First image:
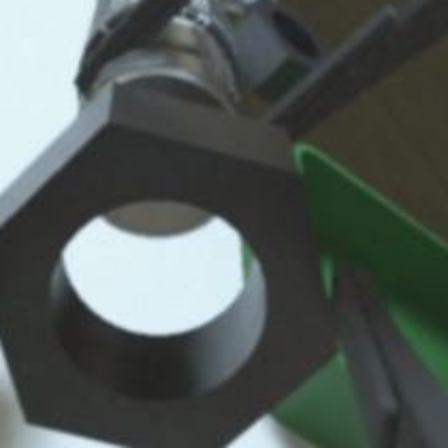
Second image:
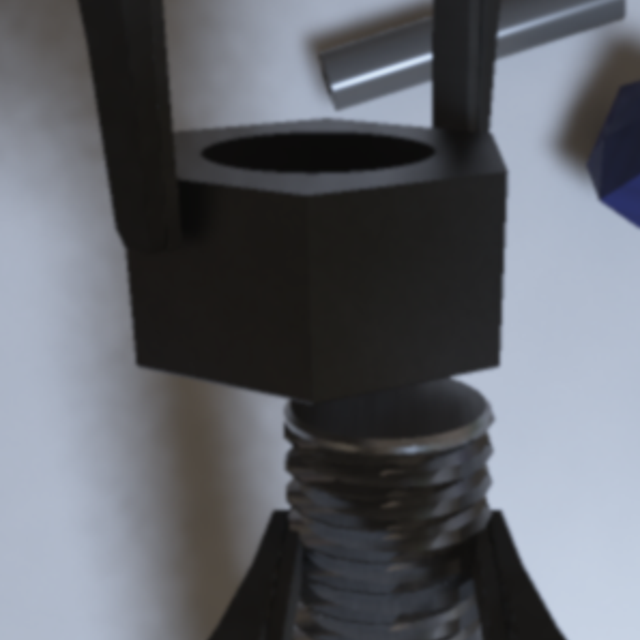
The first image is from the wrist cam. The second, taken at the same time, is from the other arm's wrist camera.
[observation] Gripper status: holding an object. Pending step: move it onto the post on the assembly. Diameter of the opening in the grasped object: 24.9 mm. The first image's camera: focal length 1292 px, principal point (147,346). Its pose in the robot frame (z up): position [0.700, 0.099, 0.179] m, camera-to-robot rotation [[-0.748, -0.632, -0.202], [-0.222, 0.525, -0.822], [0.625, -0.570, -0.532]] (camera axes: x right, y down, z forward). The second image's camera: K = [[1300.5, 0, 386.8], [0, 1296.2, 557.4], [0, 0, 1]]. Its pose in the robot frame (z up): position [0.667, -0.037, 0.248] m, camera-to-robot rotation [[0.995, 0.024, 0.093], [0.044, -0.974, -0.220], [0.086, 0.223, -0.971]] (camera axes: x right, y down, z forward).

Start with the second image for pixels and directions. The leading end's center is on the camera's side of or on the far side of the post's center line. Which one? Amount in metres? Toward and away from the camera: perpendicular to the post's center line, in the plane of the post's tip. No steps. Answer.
0.007 m to the far side
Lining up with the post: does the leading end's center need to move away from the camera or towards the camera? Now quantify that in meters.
0.007 m towards
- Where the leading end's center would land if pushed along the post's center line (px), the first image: (158,232)
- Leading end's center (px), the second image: (322,336)
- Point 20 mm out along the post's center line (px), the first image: (157,204)
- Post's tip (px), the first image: (157,157)
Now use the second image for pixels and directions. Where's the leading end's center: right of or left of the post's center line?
Left
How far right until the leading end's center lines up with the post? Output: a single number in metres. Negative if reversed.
0.007
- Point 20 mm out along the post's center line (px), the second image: (388,220)
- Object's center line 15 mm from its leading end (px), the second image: (319,202)
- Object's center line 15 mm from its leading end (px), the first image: (158,287)
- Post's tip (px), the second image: (387,402)
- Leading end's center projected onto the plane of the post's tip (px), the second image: (323,380)
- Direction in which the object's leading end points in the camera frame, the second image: [0.00, 0.89, 0.46]
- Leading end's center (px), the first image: (158,245)
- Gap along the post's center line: 0.005 m
